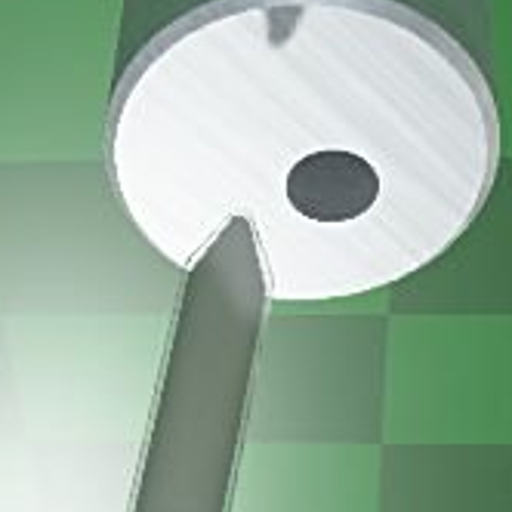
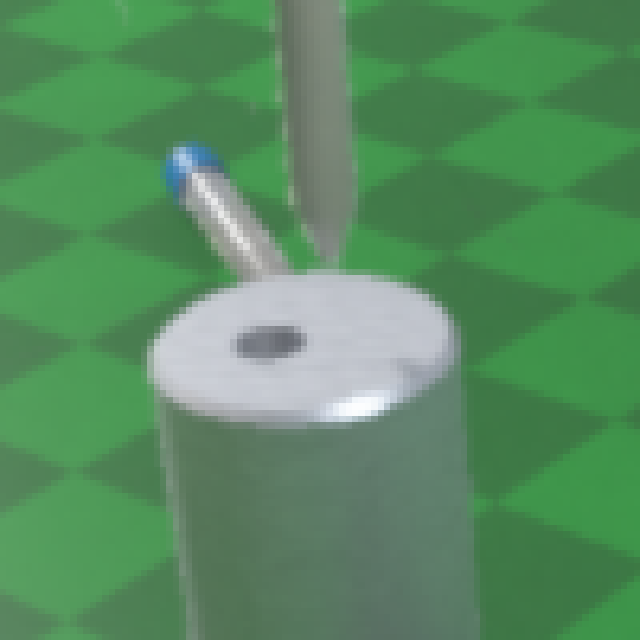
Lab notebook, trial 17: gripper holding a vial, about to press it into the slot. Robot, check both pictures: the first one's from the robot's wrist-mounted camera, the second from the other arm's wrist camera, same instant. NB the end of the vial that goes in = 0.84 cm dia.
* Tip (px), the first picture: (241, 215)
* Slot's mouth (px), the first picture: (332, 186)
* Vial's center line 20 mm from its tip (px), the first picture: (205, 387)
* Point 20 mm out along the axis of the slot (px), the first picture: (330, 335)
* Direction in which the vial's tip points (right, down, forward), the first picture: [0.18, -0.84, 0.52]
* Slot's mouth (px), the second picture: (269, 342)
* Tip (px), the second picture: (330, 264)
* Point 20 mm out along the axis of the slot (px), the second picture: (251, 190)
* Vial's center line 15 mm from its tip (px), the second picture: (319, 141)
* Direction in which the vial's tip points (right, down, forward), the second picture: [0.04, 0.88, 0.47]
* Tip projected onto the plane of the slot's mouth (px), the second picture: (336, 323)
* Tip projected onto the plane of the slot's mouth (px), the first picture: (245, 159)
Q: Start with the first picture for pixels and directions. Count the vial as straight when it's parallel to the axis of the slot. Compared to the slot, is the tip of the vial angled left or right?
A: Right.
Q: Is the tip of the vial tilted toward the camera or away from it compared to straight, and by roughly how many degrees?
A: Toward the camera, 6°
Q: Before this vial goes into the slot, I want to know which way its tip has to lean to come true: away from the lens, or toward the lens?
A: Away from the lens
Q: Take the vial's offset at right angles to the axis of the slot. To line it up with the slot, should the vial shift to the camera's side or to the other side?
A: the other side
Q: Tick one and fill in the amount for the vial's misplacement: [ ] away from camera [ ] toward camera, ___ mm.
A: Toward camera, 3.1 mm
